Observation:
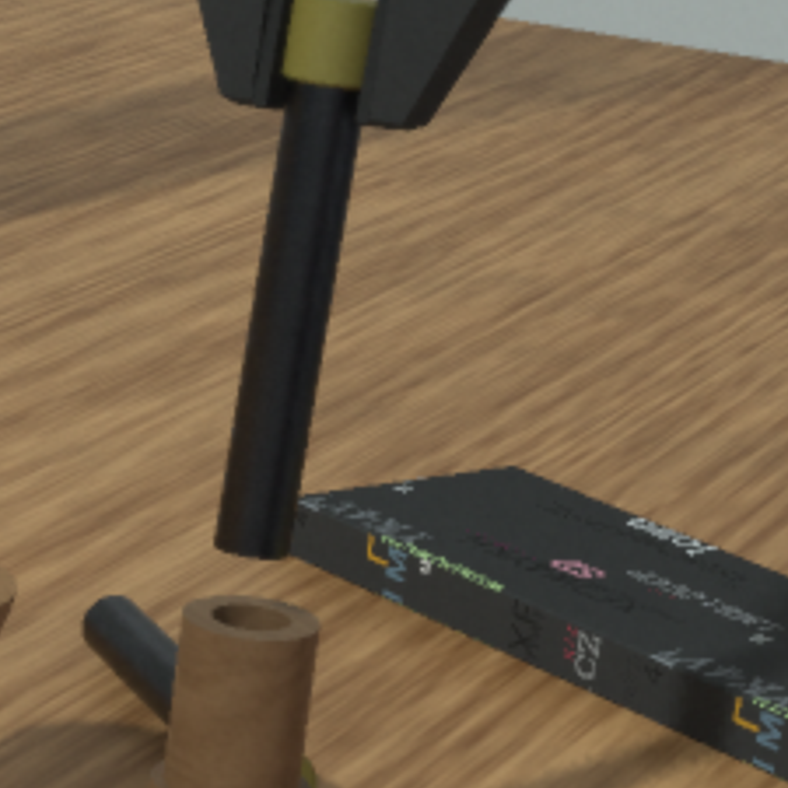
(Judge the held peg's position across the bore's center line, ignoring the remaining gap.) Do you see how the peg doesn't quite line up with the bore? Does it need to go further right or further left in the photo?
It needs to go further right.
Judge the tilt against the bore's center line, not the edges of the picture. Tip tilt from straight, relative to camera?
5° toward the camera.
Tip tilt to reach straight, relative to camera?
5° away from the camera.
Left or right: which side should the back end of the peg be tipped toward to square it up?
Left
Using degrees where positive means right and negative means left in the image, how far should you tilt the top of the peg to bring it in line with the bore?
-2°
